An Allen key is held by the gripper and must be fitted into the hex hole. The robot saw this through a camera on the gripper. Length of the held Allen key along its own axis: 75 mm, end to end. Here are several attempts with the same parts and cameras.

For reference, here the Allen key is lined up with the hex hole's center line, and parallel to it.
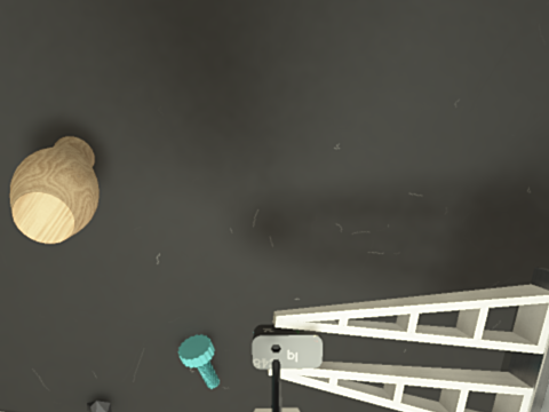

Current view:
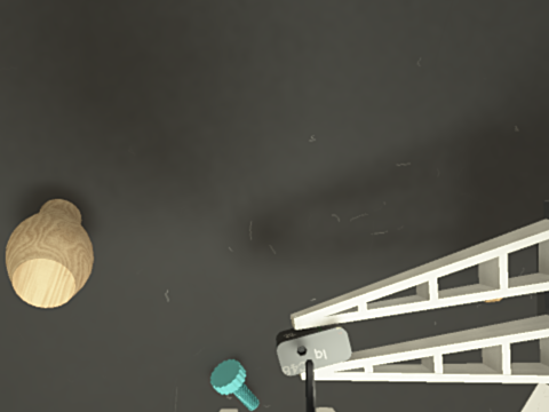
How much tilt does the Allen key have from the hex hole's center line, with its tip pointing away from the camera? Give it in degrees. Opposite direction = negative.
0

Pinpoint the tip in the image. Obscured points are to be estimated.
(309, 362)

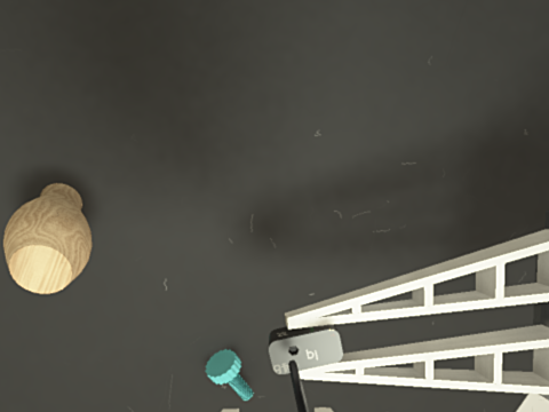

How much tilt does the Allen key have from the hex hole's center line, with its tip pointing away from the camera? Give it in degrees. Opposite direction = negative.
0

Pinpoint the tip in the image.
(292, 363)

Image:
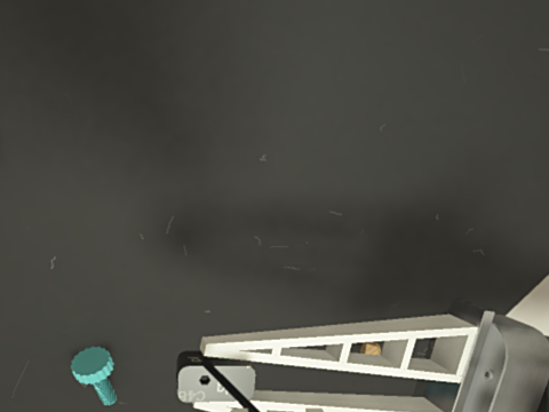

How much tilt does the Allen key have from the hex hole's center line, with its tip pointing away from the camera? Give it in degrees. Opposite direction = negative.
-4

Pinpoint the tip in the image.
(204, 362)

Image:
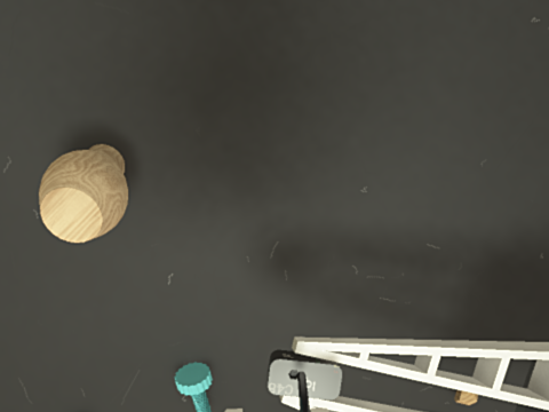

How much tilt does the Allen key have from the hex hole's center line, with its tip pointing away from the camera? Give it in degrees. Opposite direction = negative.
1

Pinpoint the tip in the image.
(301, 374)

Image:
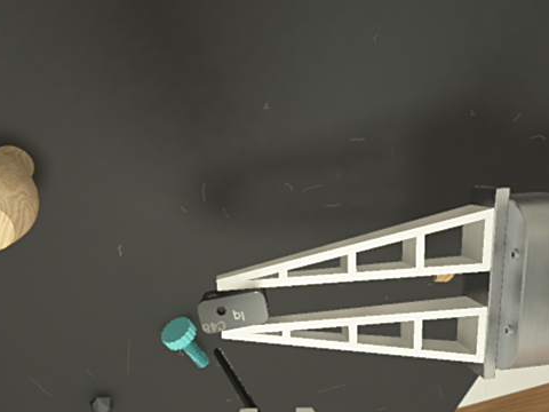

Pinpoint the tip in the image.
(217, 351)
